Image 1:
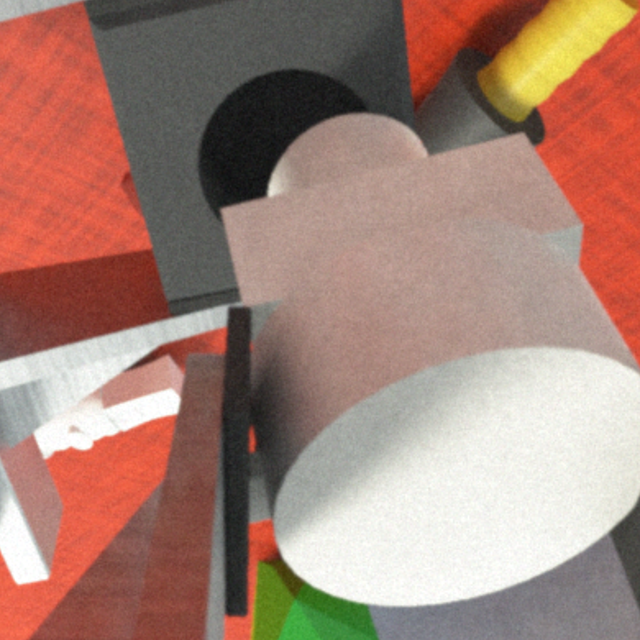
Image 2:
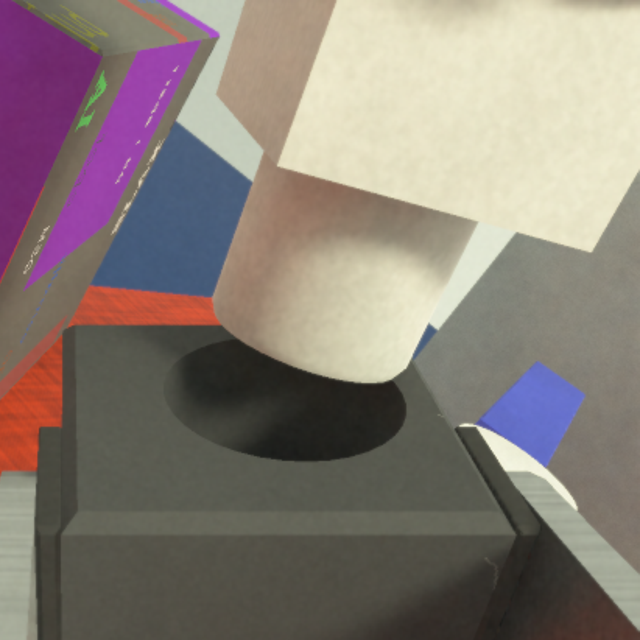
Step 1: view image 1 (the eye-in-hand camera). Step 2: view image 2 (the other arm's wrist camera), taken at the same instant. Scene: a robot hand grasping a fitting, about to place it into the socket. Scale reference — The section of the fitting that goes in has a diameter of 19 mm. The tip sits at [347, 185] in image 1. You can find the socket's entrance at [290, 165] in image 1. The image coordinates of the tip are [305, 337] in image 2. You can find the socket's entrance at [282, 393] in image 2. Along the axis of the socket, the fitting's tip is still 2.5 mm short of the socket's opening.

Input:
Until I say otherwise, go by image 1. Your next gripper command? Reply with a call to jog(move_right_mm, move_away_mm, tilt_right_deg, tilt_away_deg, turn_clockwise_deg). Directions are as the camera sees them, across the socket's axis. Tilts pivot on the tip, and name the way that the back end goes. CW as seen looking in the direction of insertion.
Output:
jog(-6.0, -3.1, -5, -14, 0)
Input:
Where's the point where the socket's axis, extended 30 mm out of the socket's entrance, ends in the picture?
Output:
[306, 277]
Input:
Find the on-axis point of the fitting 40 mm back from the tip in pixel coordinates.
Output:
[446, 438]
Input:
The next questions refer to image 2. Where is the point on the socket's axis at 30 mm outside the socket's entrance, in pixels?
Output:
[349, 15]
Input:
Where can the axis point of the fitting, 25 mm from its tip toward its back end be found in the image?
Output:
[429, 43]
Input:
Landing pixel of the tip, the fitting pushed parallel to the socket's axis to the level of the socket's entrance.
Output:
[301, 360]
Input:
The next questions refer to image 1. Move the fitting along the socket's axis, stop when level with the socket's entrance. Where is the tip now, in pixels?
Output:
[345, 178]
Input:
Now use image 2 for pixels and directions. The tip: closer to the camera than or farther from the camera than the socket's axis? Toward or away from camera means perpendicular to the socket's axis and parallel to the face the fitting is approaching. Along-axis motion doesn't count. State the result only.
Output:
farther
